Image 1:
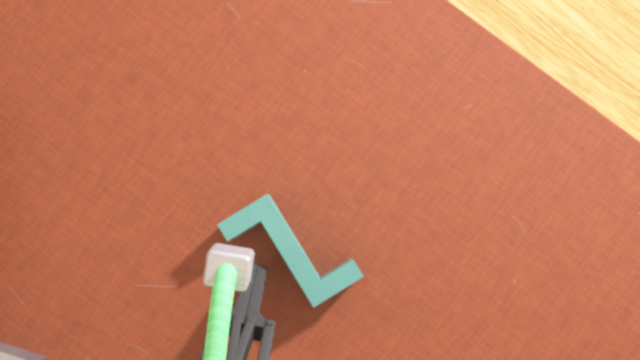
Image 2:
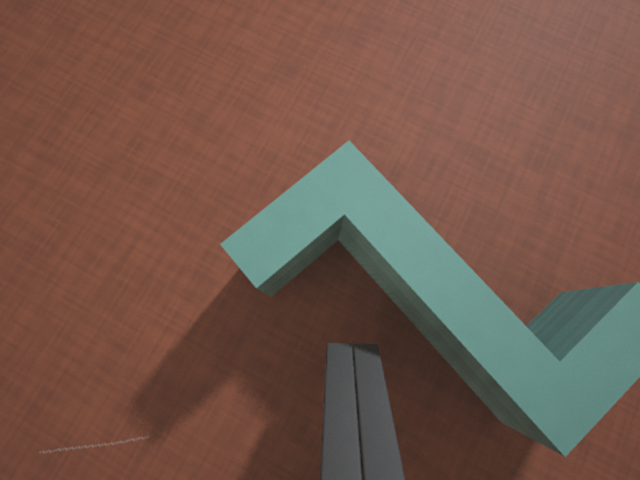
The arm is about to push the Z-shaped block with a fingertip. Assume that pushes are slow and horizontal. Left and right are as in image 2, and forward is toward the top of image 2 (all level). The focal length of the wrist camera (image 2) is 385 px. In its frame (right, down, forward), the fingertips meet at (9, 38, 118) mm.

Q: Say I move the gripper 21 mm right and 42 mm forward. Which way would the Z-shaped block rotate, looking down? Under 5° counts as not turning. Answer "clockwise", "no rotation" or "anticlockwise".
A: clockwise
